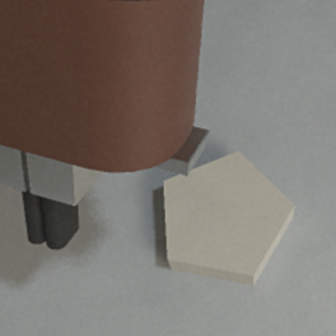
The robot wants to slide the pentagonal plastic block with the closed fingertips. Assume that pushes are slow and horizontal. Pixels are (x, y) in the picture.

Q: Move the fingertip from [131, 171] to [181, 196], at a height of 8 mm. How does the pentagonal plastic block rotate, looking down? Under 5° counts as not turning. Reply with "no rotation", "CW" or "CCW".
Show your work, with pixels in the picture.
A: In the picture, it goes mostly right.
The center of mass is at [224, 218].
The push's line passes through the center of mass.
Pushing right, through the center of mass, slides it with almost no turn.
Answer: no rotation
